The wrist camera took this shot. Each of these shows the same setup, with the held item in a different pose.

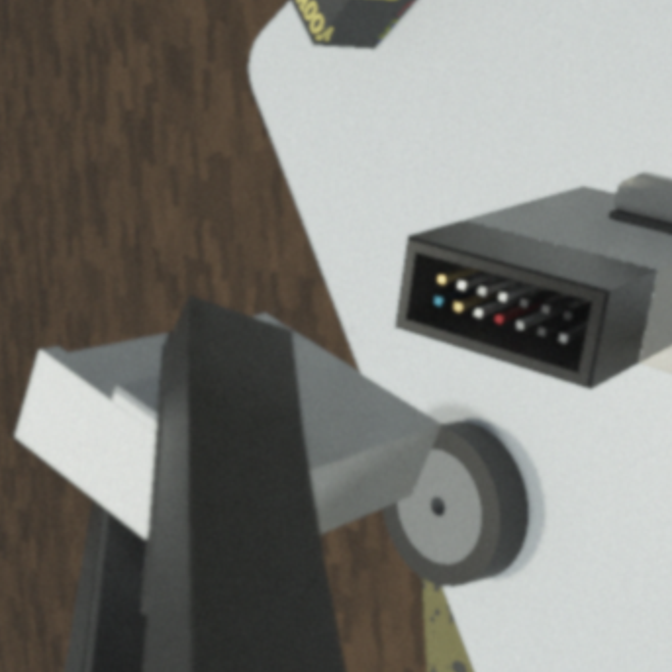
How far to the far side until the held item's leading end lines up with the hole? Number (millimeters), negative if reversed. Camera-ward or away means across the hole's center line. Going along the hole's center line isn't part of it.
-2

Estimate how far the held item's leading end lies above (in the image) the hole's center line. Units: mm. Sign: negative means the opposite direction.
-2

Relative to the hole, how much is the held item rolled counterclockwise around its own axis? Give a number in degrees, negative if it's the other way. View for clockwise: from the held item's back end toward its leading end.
-12

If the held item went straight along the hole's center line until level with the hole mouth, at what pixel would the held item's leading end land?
(490, 336)

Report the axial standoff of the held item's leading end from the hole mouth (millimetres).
29 mm

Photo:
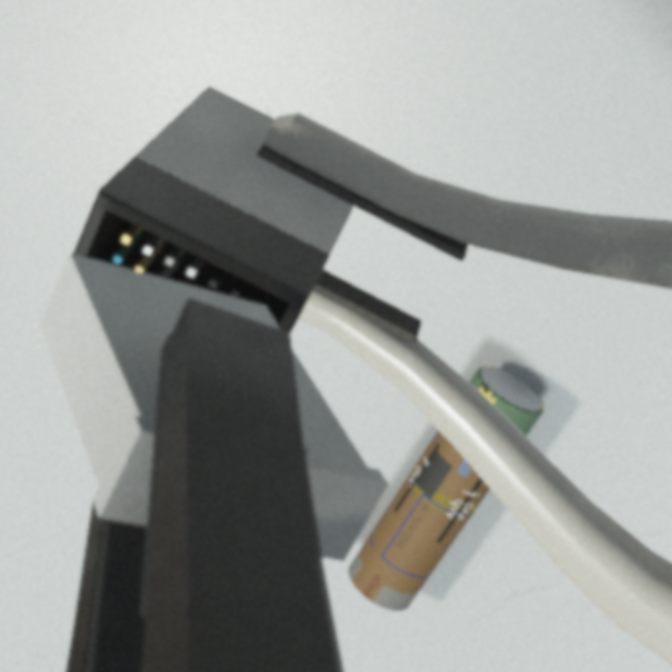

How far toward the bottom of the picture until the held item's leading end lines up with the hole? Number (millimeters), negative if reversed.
2

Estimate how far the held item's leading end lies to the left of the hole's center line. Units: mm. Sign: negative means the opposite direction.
0

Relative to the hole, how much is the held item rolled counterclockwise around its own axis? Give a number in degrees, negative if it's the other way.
-1

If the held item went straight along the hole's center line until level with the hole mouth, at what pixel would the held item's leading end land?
(185, 270)

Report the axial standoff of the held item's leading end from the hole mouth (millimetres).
11 mm

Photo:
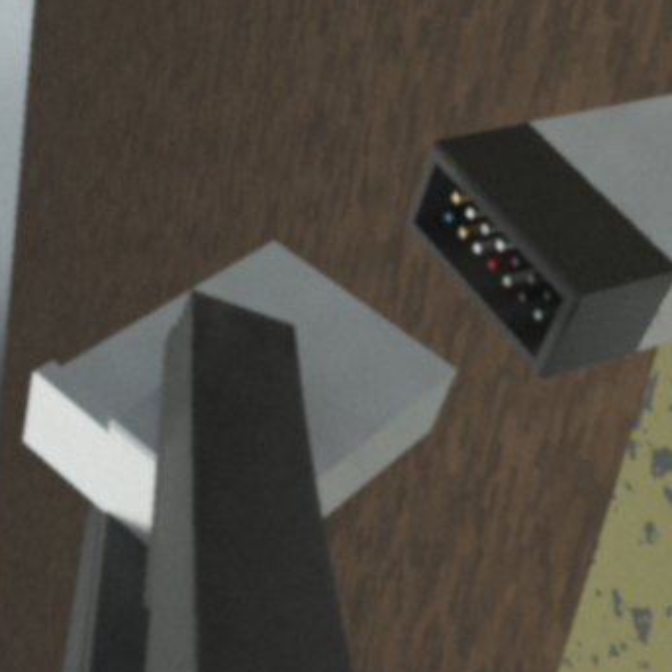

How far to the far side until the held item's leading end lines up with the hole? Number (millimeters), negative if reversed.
3

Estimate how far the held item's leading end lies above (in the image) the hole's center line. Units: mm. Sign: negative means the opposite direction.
-4

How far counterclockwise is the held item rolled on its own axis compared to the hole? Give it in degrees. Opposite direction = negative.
0

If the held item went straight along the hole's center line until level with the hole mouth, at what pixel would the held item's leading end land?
(514, 290)

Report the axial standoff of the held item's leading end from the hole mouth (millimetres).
19 mm

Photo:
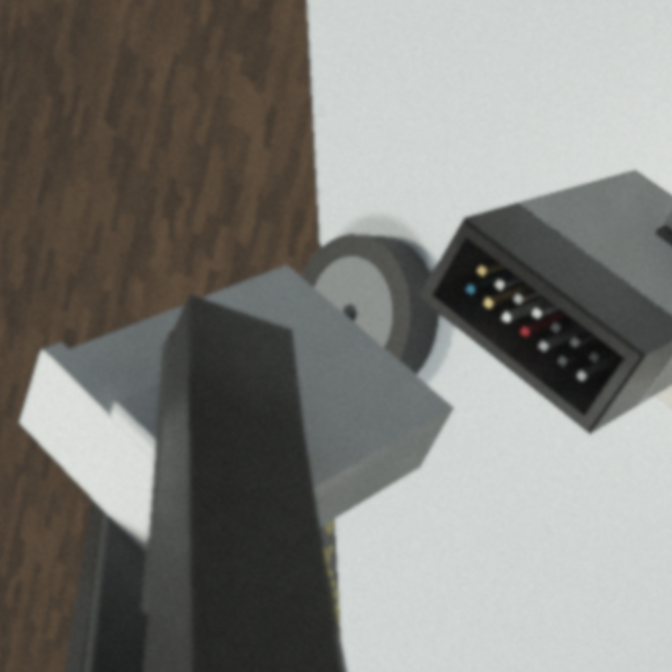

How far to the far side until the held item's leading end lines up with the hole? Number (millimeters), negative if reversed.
-2

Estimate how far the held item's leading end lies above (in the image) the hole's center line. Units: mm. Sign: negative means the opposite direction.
3

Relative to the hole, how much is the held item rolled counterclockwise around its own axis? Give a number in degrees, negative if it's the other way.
0

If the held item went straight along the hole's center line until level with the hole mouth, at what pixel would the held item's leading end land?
(500, 306)

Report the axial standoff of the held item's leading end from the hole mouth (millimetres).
28 mm

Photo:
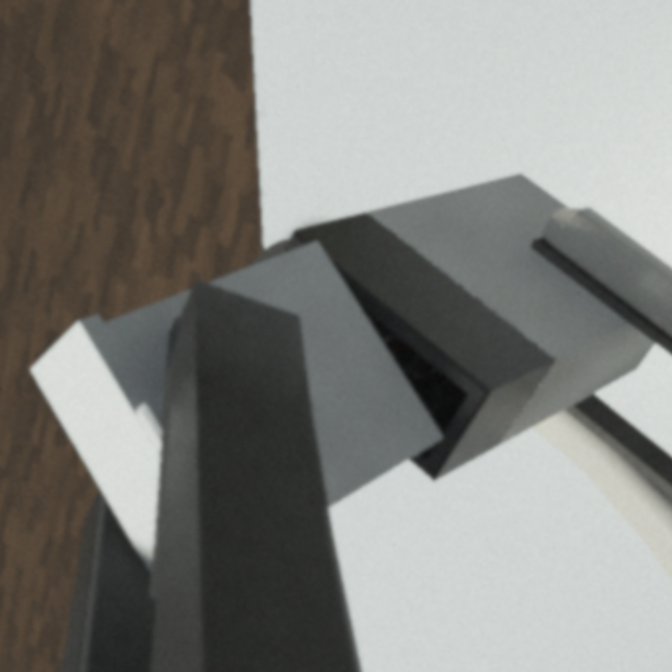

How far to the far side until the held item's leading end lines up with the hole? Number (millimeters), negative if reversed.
0

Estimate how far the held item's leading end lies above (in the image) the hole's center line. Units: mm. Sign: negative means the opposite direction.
0

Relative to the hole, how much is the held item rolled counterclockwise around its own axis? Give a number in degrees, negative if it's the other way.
-22

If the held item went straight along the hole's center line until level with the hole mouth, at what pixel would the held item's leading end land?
(360, 354)

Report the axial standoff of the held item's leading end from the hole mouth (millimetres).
1 mm
